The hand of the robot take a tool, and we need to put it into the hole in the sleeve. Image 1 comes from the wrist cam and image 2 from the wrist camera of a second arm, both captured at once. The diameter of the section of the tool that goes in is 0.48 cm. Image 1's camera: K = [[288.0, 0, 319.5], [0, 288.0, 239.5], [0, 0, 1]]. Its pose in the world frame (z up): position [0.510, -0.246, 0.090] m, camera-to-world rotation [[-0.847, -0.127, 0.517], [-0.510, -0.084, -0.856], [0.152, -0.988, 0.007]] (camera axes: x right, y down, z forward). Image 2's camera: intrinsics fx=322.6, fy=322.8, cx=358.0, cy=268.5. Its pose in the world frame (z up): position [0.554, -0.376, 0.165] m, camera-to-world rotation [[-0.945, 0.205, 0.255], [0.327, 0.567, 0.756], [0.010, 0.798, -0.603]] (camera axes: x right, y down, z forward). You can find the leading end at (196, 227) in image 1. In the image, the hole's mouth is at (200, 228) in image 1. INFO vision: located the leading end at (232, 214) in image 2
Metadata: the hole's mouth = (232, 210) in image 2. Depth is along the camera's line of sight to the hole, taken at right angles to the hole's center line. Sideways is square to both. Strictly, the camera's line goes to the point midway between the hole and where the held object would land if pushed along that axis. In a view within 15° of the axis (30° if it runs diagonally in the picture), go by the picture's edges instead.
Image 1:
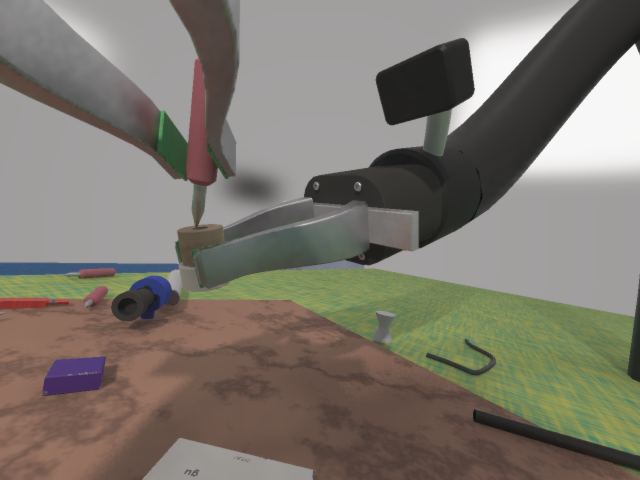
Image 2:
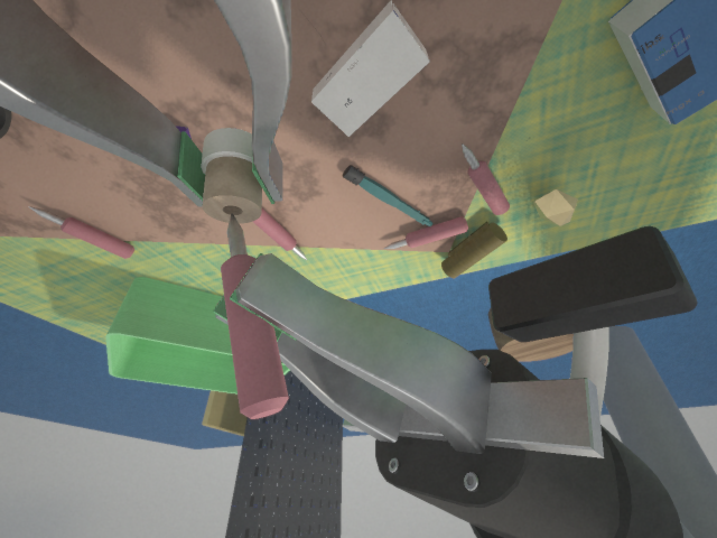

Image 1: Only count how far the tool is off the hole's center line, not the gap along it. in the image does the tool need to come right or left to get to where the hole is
right
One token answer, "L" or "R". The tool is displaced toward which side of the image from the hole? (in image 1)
L
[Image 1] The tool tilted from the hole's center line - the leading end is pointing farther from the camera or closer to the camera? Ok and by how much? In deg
farther, 11°
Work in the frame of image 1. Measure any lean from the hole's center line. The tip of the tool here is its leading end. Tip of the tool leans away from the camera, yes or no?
Yes
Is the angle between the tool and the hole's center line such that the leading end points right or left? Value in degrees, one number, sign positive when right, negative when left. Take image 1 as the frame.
-12
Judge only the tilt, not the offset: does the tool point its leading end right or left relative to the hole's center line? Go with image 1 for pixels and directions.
left
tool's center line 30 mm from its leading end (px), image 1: (203, 153)
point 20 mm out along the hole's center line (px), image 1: (193, 178)
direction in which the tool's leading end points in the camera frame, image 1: [-0.23, 0.92, 0.31]
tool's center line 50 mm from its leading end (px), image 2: (258, 364)
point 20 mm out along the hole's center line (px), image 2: (228, 269)
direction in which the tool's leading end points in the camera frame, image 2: [-0.31, -0.83, 0.46]
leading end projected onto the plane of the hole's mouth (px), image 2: (232, 213)
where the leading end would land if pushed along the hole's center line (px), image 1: (196, 228)
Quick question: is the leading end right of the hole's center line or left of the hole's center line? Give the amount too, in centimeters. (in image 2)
0.0 cm
